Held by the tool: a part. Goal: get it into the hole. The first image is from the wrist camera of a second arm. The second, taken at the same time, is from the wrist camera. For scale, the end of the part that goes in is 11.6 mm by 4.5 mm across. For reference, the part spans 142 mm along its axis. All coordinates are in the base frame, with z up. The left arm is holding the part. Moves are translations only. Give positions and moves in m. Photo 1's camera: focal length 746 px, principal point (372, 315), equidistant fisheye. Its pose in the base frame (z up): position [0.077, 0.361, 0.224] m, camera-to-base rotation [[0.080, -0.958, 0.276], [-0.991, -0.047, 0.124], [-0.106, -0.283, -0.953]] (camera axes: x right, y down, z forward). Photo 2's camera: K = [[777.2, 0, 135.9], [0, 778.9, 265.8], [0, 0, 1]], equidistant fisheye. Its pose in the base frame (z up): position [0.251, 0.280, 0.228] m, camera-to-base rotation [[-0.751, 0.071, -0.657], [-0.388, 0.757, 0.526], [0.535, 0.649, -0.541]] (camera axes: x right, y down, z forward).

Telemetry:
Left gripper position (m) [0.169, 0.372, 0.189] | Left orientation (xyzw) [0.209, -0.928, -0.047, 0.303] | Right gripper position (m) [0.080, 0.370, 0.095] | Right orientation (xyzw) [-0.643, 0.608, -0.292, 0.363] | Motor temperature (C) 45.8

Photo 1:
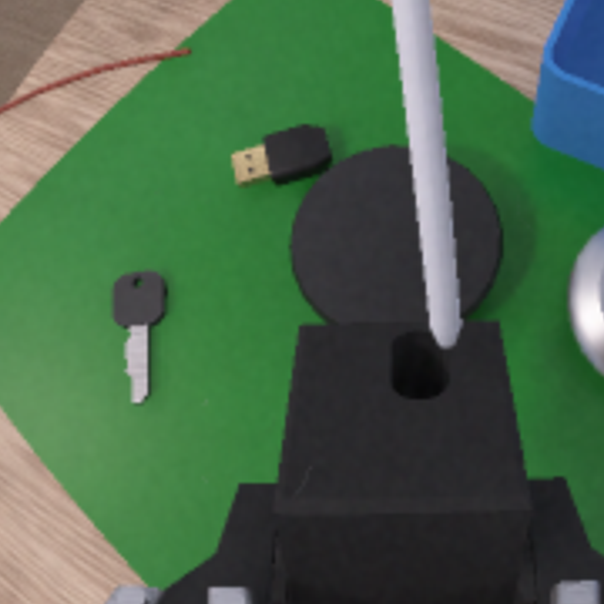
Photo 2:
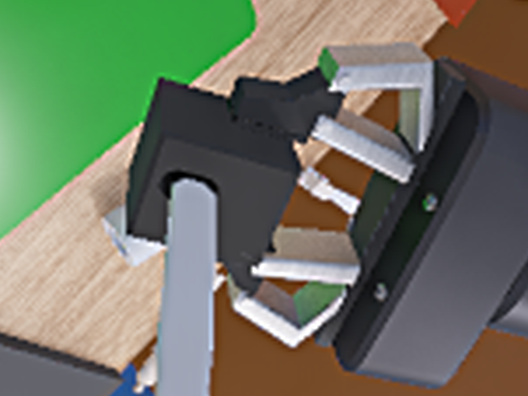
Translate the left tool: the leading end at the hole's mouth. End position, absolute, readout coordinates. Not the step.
[0.165, 0.376, 0.185]
